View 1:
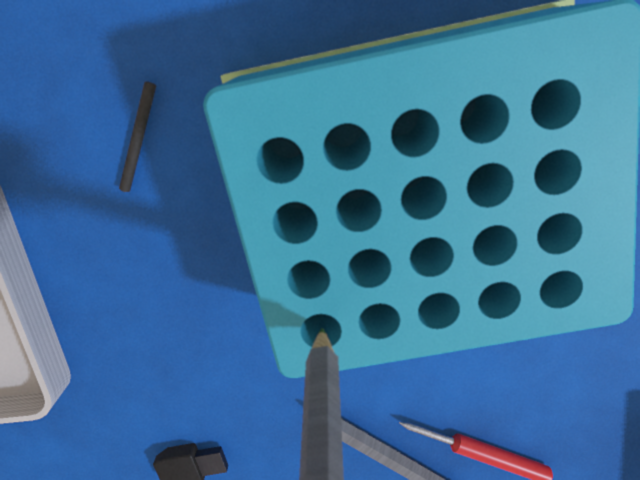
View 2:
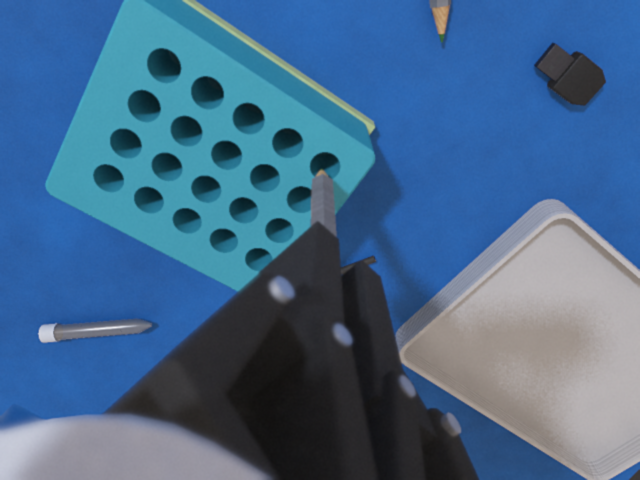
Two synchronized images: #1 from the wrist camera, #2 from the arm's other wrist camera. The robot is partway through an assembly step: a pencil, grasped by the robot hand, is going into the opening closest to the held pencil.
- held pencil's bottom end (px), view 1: (322,329)
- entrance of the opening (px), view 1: (321,331)
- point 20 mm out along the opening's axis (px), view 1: (321,372)
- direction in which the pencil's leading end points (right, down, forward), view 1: [0.01, -0.38, 0.93]
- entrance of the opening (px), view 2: (325,166)
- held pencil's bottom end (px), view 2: (321,170)
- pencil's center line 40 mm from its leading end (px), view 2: (322,214)
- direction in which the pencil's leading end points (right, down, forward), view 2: [0.00, -0.50, 0.87]
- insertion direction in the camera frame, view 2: [0.00, -0.50, 0.87]
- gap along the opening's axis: 0.0014 m
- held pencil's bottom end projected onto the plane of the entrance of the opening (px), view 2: (321,168)
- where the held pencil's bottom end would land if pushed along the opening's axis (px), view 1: (322,327)
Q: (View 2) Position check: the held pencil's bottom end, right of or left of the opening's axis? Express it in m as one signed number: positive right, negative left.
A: -0.0014
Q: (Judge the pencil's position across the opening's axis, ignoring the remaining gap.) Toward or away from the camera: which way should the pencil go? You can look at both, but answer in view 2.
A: Toward the camera
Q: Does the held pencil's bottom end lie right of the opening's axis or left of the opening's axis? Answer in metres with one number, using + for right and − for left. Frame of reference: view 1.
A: 0.0003
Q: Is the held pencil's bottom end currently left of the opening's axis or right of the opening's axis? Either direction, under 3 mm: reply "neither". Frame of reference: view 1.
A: neither
